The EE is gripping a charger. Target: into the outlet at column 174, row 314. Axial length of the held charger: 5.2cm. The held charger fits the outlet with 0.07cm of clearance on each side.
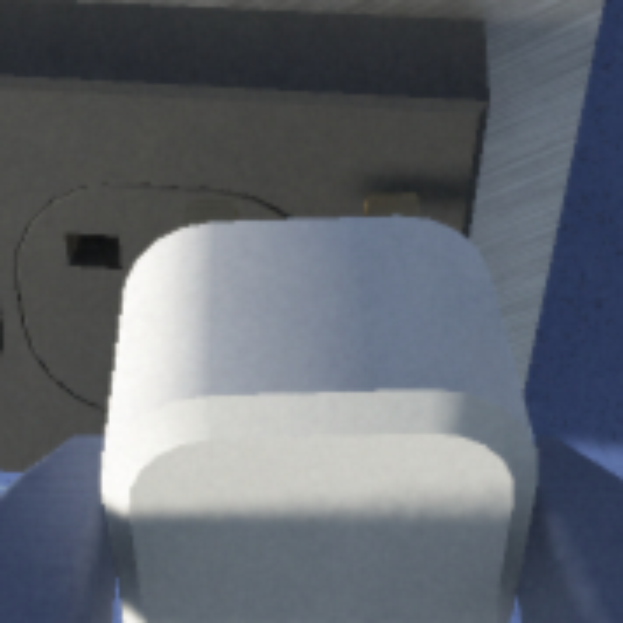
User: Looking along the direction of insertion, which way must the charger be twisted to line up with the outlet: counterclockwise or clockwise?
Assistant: clockwise

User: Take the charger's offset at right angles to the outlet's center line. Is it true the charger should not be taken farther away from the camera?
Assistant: No

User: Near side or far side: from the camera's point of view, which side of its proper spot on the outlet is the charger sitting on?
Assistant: Near side

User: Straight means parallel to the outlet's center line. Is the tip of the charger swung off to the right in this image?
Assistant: No.

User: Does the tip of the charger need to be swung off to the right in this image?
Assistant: Yes.

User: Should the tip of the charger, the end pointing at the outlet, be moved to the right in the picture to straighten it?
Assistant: Yes

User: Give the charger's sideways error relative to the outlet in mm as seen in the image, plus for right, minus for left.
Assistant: +15.5 mm
